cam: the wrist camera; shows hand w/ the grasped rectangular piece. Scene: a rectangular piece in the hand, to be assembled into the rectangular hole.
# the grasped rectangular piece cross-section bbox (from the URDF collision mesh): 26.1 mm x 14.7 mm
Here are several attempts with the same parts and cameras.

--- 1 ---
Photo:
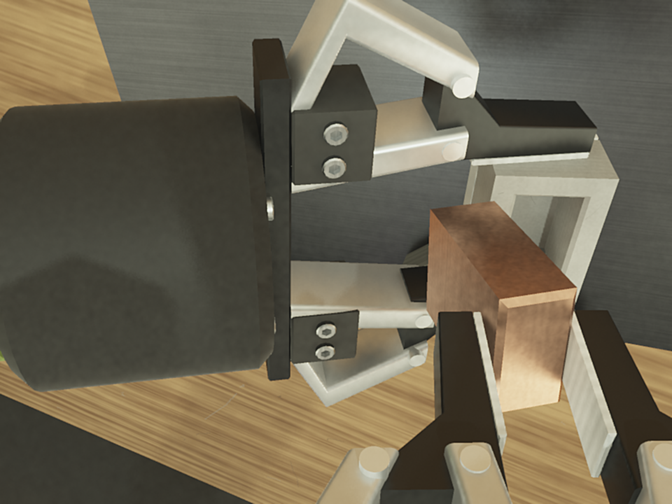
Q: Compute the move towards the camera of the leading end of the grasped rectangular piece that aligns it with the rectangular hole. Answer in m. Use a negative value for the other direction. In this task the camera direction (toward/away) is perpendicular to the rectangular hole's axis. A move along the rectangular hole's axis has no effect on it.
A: -0.0084
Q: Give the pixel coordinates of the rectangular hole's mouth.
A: [538, 244]
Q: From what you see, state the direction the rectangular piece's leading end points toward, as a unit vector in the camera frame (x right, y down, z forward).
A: [-0.22, -0.48, 0.85]

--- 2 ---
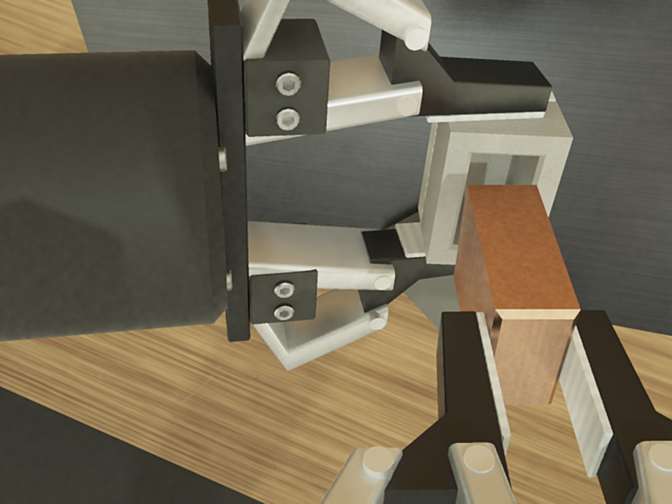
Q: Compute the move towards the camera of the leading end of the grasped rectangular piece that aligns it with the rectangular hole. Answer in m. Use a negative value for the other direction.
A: -0.0026
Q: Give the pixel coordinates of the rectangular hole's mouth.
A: [494, 204]
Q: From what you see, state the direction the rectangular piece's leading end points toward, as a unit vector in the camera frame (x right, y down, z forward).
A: [0.00, -0.65, 0.76]

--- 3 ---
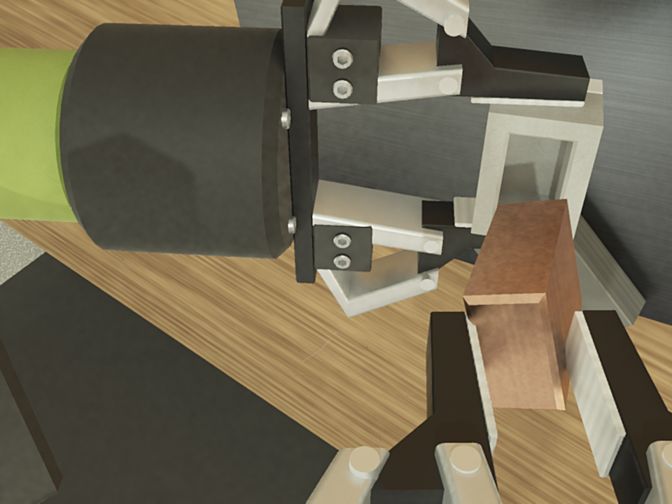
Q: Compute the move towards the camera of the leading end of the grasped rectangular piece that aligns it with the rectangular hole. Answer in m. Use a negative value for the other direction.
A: -0.0035
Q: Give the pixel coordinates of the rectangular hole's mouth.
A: [531, 183]
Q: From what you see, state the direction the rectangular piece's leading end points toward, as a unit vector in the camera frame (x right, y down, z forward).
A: [0.35, -0.50, 0.79]

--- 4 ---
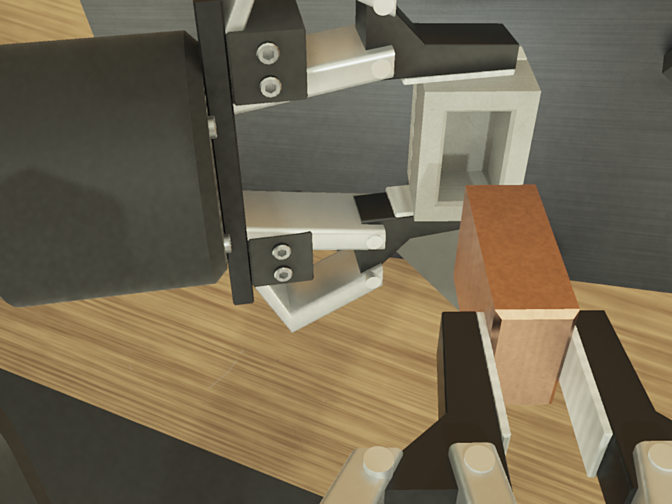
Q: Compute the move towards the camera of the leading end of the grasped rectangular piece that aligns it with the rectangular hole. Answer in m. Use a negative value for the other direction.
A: 0.0000
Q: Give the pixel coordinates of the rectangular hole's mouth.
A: [473, 160]
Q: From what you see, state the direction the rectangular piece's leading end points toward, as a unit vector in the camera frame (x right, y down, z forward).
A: [-0.01, -0.66, 0.75]
